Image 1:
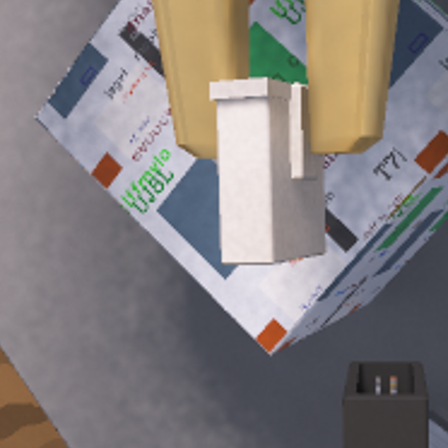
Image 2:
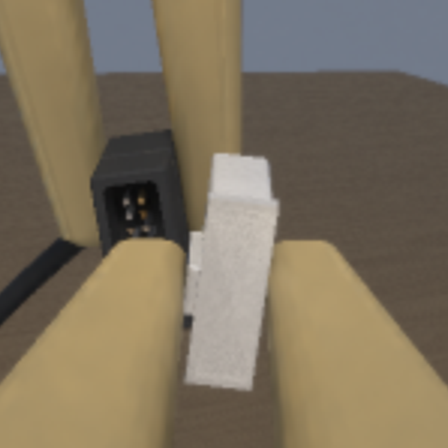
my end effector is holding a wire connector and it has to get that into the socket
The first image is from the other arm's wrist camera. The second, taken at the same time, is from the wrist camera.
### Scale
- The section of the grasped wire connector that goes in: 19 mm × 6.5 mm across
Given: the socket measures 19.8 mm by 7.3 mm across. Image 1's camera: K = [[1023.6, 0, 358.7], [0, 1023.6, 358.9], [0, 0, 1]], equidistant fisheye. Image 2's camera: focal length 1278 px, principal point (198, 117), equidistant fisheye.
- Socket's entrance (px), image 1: (385, 377)
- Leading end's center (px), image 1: (276, 259)
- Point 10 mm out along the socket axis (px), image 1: (385, 300)
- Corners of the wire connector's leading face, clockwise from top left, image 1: (219, 265), (280, 254), (327, 254), (272, 264)
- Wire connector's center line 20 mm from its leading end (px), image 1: (272, 94)
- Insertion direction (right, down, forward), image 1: [0.01, 0.98, 0.18]
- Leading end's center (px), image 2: (230, 232)
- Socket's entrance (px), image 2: (141, 254)
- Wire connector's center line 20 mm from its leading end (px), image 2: (230, 293)
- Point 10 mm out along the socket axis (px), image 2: (134, 280)
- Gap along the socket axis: 15.9 mm
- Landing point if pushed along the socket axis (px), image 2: (233, 195)
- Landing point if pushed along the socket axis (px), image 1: (279, 387)

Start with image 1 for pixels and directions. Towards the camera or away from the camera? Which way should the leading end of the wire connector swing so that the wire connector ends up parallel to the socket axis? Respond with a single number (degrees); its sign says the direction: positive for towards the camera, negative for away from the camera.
-1

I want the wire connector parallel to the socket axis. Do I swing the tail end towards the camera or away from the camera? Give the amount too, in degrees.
Towards, 1°

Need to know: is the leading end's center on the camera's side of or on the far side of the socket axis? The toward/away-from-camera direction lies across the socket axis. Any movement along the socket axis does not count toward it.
Camera's side

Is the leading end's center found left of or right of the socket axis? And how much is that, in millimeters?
Left, 13.5 mm

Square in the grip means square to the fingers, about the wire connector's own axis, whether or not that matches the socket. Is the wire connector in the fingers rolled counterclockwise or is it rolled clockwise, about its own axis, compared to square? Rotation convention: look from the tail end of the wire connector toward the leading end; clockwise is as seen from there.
Clockwise

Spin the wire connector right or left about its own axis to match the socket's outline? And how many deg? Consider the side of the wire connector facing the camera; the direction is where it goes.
Right, 16°
